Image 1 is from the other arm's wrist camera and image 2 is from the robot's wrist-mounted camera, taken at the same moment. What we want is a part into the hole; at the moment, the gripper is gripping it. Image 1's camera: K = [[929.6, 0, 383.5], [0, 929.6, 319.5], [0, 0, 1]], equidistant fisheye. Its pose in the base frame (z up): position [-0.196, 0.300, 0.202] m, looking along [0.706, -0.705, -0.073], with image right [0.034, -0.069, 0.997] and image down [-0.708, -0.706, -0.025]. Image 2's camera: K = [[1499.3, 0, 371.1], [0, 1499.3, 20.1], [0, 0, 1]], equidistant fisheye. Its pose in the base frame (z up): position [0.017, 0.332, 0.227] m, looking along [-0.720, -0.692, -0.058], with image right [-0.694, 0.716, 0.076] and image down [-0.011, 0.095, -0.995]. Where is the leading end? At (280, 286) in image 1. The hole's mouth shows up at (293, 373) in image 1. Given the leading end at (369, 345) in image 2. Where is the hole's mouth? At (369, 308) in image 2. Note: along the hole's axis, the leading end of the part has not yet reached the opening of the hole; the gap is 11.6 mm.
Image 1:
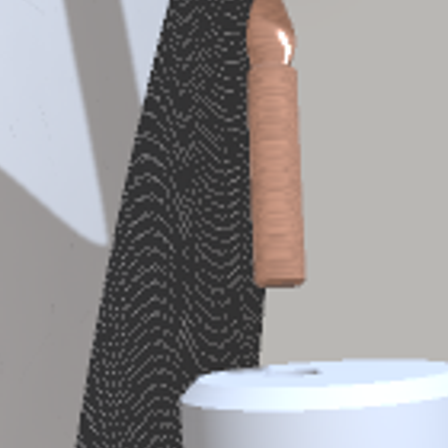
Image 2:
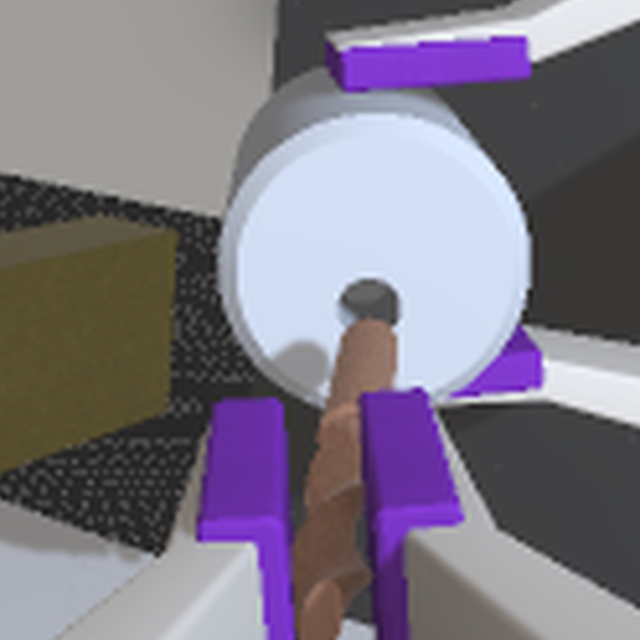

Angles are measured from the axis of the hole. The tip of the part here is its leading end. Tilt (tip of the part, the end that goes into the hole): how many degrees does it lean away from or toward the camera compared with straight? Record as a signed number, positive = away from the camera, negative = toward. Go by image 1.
-6°
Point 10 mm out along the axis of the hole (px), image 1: (289, 297)
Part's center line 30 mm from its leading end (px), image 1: (272, 71)
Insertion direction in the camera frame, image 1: [0.05, 1.00, 0.04]
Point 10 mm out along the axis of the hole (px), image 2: (374, 331)
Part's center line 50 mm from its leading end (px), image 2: (338, 522)
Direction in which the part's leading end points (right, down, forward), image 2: [0.05, -0.09, 0.99]
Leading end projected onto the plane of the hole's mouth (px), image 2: (364, 317)
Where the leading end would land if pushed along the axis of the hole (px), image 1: (285, 372)
